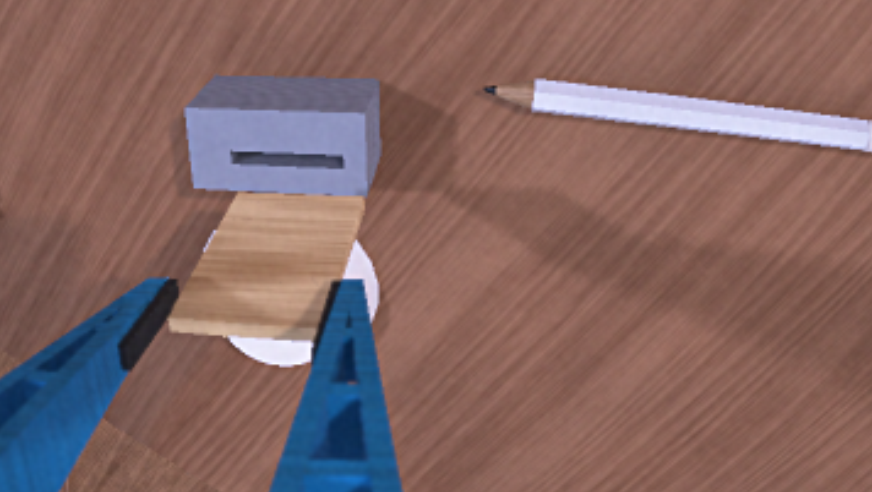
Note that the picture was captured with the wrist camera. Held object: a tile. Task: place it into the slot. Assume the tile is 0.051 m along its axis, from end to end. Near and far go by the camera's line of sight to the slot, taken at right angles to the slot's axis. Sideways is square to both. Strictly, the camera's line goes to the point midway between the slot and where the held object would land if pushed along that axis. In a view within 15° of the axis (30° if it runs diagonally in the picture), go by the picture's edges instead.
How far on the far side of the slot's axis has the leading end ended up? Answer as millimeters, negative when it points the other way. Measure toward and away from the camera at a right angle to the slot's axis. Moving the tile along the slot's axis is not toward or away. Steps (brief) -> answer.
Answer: Leading end at (300, 200), slot at (286, 159)
Gap along the axis ≈ 29.0 mm
Pushed straight in, it lands at (323, 151)
Its miss has a component of 24.3 px to the near side
Scale that way ≈ 3.26 px/mm
Offset = 24.3 / 3.26 = 7.5 mm
Answer: -7.5
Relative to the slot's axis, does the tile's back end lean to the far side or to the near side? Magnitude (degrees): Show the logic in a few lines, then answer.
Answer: If it were straight, the tile would be seen about 30° from end-on
It's seen about 33° from end-on
Its back end leans 33 - 30 = 3° to the far side, so its leading end points to the near side
Answer: 3° to the far side
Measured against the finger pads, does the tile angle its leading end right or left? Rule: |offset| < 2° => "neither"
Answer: Right
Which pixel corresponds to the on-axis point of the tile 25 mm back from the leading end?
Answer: (275, 257)
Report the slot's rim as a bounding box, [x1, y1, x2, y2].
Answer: [230, 151, 343, 168]
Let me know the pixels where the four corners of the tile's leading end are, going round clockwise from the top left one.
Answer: (238, 192), (364, 195), (365, 208), (240, 204)
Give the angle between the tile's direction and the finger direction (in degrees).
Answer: 15
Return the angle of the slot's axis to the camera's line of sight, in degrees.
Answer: 28
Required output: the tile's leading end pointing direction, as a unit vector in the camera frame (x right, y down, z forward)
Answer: [0.09, -0.42, 0.90]
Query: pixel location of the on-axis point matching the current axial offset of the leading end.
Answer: (259, 208)
